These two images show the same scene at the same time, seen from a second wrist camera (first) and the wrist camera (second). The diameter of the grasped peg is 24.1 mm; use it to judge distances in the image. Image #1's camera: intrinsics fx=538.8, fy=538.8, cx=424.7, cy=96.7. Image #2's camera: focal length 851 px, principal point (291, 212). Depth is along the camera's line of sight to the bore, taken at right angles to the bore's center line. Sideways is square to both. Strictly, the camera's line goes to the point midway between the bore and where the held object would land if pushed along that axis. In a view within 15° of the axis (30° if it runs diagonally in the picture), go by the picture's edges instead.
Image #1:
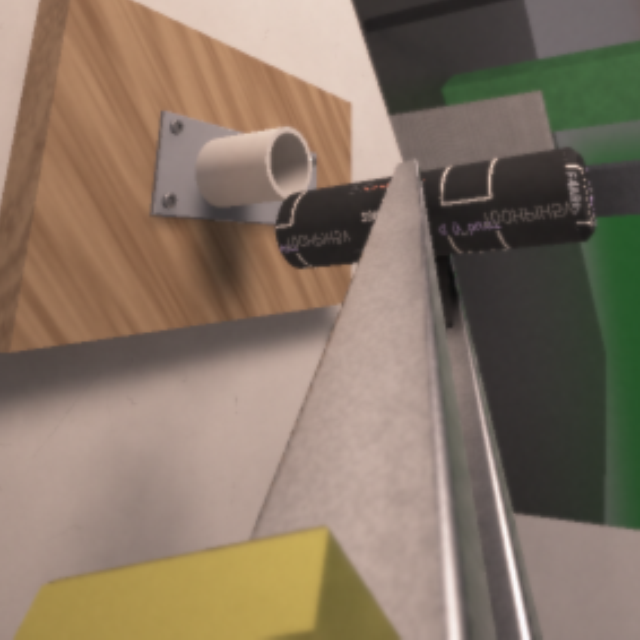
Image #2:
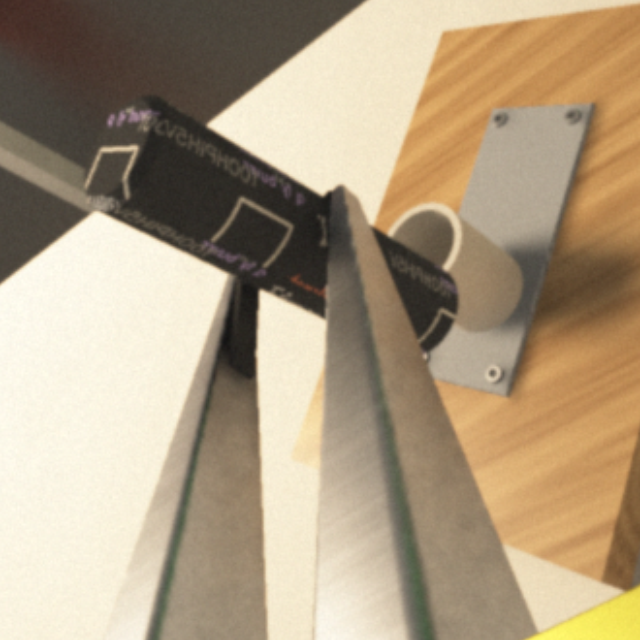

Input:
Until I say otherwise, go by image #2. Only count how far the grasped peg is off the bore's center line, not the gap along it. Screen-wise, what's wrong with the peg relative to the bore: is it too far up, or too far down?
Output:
It's too far down on the screen.
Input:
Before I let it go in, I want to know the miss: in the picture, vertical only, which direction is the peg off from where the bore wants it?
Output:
Down
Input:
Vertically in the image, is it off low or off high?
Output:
Low
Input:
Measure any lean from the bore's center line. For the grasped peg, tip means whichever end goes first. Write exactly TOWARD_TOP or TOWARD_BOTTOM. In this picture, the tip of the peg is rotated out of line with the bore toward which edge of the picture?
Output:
TOWARD_TOP
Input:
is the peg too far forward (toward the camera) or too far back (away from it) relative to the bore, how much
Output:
too far forward, 35.9 mm
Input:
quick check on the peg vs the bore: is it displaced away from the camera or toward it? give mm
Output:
toward the camera, 35.9 mm
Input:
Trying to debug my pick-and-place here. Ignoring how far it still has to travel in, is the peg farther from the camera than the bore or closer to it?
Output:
Closer
